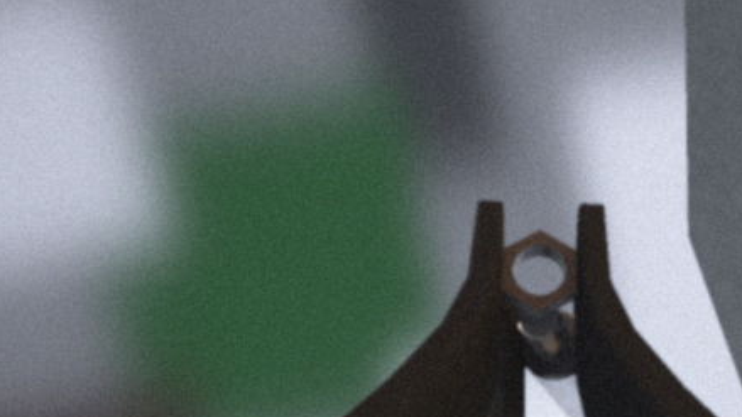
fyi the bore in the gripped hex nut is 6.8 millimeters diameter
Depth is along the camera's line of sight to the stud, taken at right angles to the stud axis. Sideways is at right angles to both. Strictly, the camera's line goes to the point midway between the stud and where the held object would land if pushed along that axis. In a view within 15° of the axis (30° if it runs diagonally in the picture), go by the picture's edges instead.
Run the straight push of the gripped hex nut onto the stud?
Not yet. Swing the gripped hex nut's tail end 7° left and 4° away from the camera, pivoting on its leading end. Move the gripped hex nut 2.5 mm left and 4.4 mm towards the camera. Then slide it straight on.
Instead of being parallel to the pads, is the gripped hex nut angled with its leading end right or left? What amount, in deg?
0°
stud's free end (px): (538, 317)
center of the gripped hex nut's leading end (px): (539, 280)
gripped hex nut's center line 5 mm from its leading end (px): (539, 269)
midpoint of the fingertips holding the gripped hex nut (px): (539, 247)
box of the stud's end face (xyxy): [517, 297, 559, 338]
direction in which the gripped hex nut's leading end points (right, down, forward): [-0.03, 0.25, 0.97]
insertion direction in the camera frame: [0.12, 0.26, 0.96]
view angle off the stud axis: 16°
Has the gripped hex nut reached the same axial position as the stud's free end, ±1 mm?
yes
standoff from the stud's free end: 0.8 mm
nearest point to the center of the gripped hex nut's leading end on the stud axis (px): (537, 316)
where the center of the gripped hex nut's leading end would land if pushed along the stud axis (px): (540, 282)
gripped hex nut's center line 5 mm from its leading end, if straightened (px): (533, 269)
